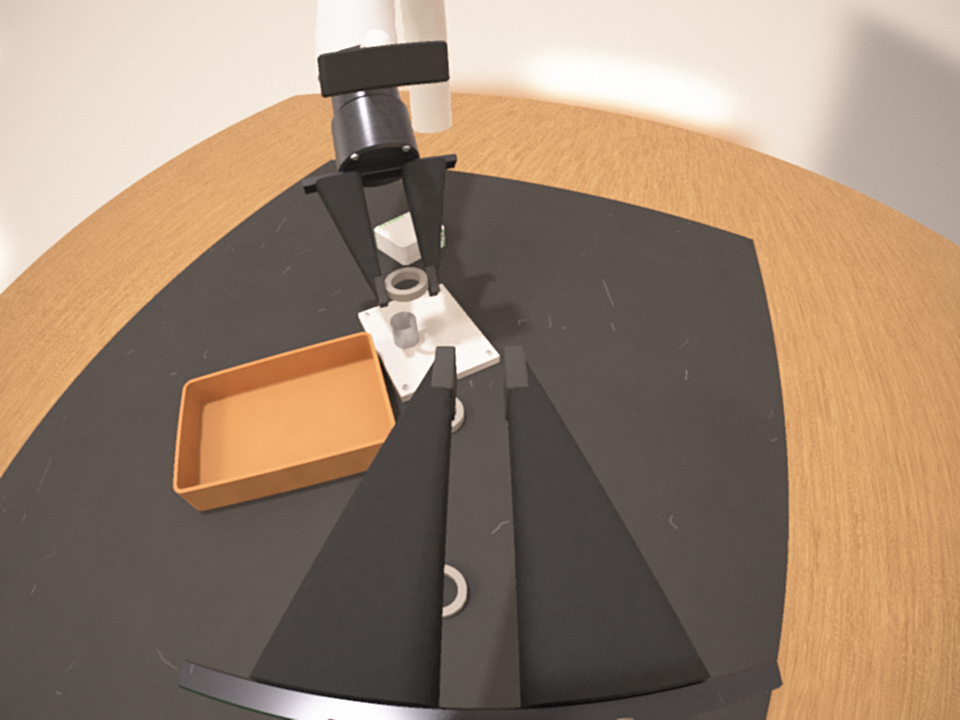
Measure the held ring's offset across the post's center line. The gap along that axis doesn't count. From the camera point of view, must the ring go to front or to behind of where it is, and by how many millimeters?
To behind, 1.9 mm
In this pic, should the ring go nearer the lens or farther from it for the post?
Farther
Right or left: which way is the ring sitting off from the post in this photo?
right
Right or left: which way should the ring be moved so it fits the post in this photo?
left
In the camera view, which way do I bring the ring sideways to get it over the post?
To the left
